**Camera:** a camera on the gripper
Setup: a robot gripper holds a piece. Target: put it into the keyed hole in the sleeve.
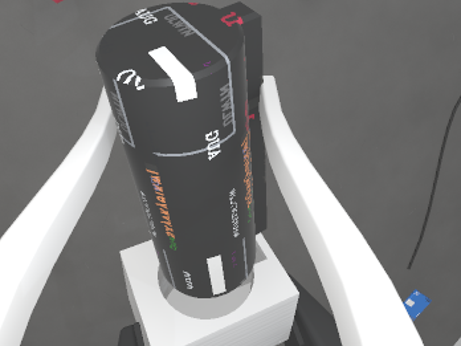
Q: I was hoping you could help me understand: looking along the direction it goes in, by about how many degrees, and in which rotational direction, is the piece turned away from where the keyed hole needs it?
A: 6° counterclockwise
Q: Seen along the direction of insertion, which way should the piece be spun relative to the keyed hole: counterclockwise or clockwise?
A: It should be spun clockwise.
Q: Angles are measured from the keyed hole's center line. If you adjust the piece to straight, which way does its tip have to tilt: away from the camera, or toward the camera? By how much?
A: Toward the camera, 3 degrees
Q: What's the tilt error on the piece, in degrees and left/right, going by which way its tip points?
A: 6° right
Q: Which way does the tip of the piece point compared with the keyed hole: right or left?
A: Right
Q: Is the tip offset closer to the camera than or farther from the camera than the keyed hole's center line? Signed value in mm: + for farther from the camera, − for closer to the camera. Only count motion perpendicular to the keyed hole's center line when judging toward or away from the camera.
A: 3
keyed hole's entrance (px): [205, 271]
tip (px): [207, 252]
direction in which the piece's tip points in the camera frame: [0.10, 0.77, 0.63]
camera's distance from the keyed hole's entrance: 18.7 cm
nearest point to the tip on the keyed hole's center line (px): [205, 260]
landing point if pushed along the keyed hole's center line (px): [207, 263]
